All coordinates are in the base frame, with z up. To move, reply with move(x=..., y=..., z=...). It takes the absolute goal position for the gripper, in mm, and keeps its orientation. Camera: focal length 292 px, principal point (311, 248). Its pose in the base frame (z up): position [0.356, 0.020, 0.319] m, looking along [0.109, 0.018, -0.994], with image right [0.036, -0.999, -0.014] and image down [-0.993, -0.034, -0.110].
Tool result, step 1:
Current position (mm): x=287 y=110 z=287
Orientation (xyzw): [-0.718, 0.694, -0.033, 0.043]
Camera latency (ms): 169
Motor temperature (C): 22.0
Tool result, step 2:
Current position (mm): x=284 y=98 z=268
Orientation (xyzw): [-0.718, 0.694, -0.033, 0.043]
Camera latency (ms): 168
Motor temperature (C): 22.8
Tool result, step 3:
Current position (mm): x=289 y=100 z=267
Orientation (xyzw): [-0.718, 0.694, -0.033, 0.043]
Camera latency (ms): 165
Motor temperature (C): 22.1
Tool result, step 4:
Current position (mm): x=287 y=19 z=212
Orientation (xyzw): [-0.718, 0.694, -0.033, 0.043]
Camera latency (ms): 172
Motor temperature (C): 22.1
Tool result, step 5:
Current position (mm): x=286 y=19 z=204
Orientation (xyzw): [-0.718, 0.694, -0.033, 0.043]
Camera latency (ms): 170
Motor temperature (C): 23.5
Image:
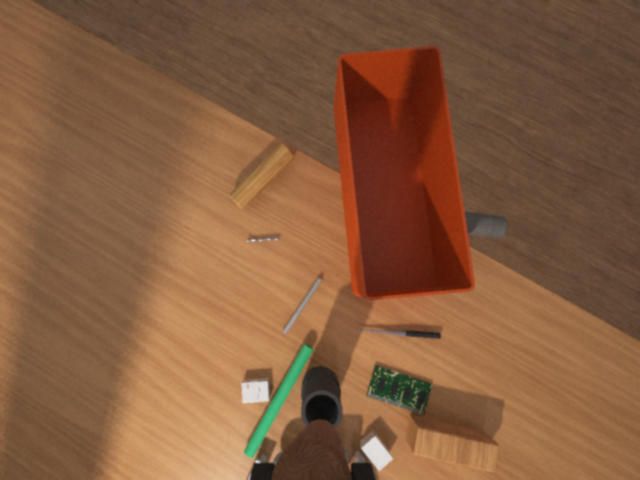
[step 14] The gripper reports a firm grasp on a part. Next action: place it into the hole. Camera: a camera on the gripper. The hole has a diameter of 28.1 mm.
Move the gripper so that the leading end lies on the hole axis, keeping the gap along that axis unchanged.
move(x=285, y=17, z=204)
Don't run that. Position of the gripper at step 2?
x=284 y=98 z=268
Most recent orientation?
[-0.718, 0.694, -0.033, 0.043]
